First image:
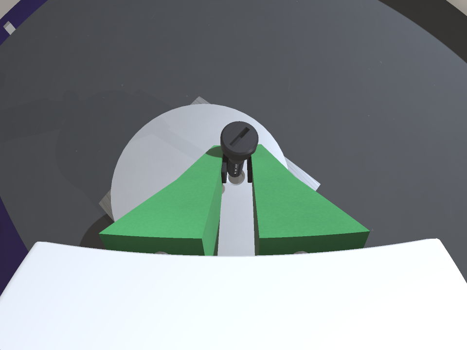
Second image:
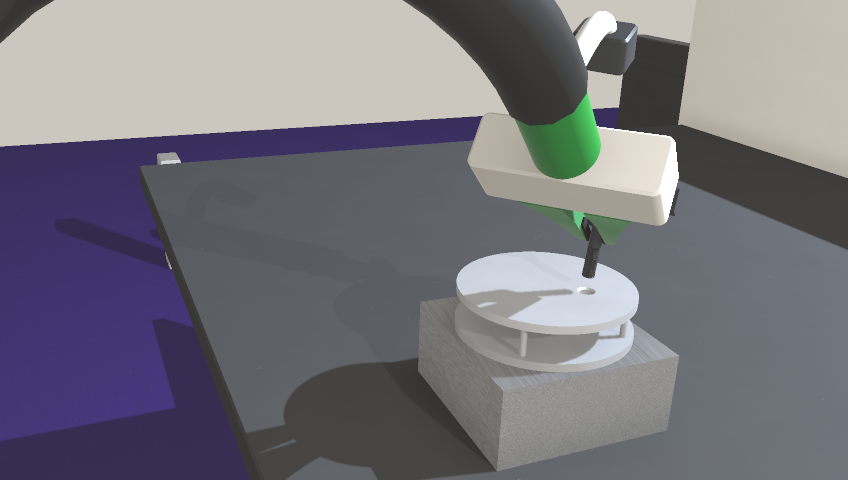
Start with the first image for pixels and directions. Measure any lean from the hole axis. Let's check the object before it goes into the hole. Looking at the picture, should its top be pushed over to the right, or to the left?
Left
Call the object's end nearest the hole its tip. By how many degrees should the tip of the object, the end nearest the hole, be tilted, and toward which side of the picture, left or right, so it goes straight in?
5.5° to the right
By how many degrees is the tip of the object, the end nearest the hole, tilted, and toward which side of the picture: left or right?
5.5° to the left
